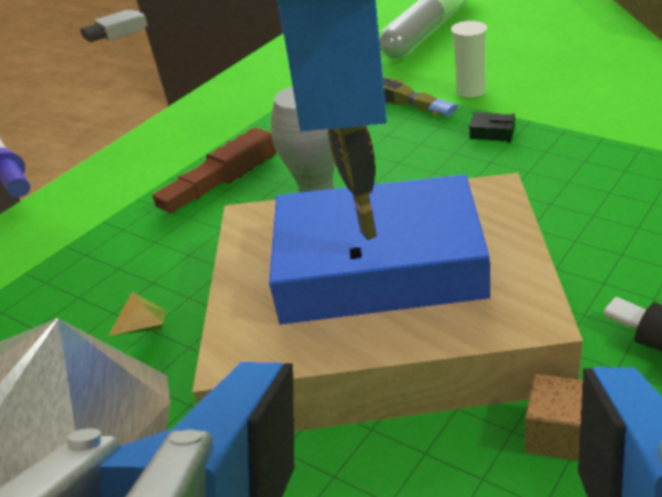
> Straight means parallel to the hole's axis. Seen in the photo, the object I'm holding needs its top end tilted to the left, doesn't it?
No

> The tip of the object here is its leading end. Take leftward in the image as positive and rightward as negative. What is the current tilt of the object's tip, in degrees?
-3°

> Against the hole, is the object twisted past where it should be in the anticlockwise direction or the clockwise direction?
anticlockwise

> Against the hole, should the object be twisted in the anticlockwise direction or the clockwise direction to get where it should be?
clockwise

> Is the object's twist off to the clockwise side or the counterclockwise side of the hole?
counterclockwise

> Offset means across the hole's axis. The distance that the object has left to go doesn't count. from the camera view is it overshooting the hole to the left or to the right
to the right

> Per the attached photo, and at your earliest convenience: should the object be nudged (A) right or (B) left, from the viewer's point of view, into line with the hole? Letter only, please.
B

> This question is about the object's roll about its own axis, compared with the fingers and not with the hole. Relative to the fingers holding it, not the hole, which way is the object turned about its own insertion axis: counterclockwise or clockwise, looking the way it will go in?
Counterclockwise

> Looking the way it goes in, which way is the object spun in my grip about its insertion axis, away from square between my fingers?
Counterclockwise

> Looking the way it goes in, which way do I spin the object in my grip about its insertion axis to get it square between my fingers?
Clockwise
